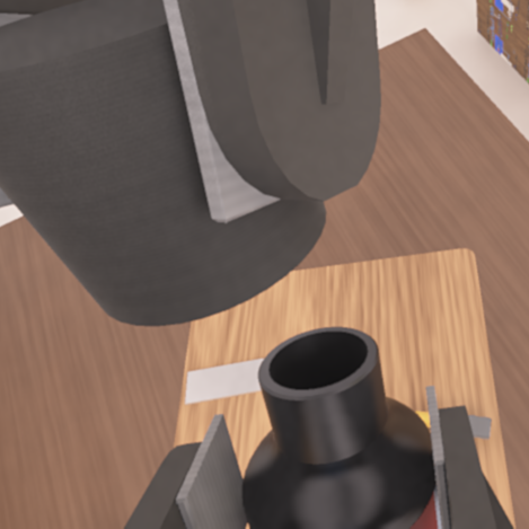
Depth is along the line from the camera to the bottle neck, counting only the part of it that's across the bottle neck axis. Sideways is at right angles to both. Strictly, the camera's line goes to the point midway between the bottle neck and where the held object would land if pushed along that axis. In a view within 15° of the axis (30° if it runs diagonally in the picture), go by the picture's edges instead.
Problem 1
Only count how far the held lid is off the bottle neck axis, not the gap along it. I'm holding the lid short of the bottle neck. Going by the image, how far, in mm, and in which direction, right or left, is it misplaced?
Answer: 8.8 mm, left
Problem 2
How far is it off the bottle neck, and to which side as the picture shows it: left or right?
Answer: 8.8 mm to the left
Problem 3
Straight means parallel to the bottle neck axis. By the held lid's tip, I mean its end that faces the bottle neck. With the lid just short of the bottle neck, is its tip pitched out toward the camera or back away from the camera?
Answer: Back away from the camera
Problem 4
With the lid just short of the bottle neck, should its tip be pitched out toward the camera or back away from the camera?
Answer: Out toward the camera
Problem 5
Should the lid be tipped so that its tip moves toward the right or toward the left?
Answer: Its tip should move toward the left.
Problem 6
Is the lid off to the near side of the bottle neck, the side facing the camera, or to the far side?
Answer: near
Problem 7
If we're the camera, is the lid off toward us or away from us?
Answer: toward us
